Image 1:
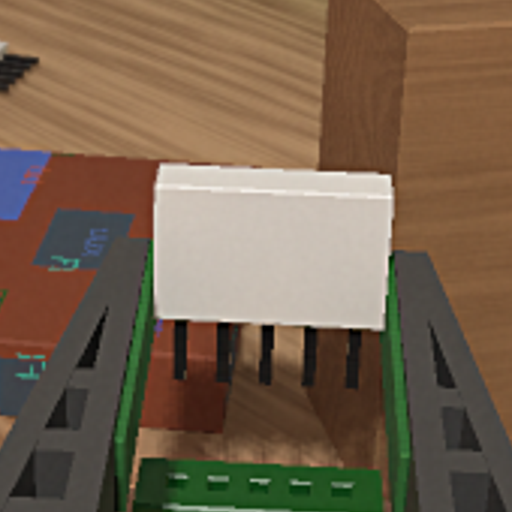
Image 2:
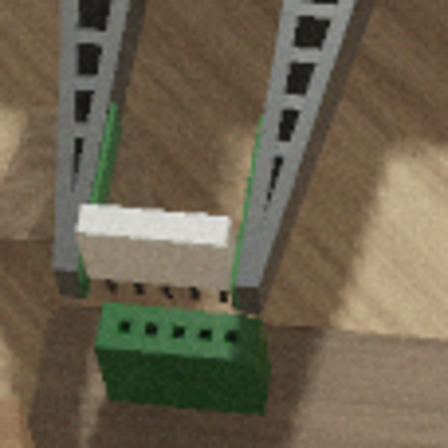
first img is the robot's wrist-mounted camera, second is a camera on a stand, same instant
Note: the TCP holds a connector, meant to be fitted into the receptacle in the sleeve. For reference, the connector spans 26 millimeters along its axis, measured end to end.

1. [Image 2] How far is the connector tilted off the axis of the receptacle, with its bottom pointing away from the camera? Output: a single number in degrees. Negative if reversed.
0.0

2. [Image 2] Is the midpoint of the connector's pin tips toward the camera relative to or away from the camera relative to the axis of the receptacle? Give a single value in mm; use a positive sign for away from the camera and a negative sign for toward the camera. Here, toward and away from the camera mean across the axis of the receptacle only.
0
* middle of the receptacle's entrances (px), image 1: [259, 485]
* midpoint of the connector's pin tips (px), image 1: [265, 381]
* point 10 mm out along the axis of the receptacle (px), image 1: [262, 416]
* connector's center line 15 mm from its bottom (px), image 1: [270, 269]
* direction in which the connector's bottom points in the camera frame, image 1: [-0.03, 0.93, 0.37]
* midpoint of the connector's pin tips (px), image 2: [169, 294]
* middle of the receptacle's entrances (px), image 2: [178, 331]
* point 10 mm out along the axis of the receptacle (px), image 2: [172, 307]
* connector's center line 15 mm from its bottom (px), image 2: [160, 255]
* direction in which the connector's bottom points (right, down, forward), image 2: [0.01, 0.44, 0.90]
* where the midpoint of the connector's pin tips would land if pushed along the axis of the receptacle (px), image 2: [177, 330]
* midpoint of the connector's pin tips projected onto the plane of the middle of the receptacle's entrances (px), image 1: [260, 486]

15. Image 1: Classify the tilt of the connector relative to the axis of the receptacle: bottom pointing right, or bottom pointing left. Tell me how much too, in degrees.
0.0°
